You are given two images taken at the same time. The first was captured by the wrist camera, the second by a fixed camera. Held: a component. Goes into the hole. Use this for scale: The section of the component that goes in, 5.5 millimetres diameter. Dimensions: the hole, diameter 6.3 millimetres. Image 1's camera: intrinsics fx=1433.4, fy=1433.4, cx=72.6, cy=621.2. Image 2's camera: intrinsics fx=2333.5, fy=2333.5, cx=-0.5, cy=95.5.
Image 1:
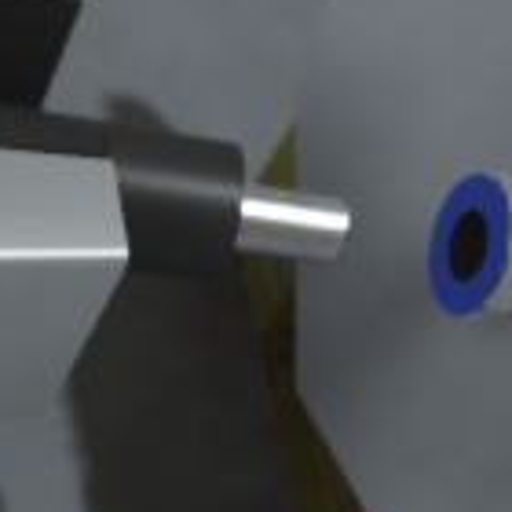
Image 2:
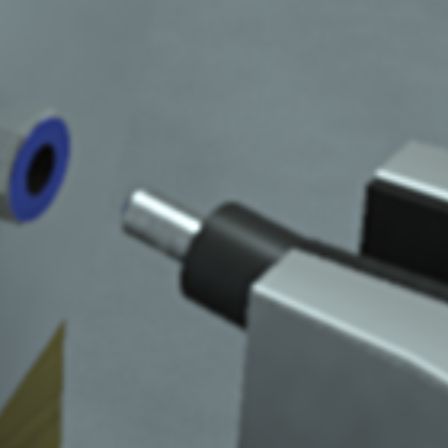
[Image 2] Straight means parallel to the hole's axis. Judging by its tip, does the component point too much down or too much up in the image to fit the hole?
up
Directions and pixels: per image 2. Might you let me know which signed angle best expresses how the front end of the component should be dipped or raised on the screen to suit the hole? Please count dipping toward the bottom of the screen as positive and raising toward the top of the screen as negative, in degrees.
+8°
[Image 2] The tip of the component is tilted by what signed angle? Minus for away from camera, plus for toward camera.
-3°
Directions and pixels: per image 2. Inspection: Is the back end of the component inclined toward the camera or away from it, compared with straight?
The back end is inclined 3° toward the camera.
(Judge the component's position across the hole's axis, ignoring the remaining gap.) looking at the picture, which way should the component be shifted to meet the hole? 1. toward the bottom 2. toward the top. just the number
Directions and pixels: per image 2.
2
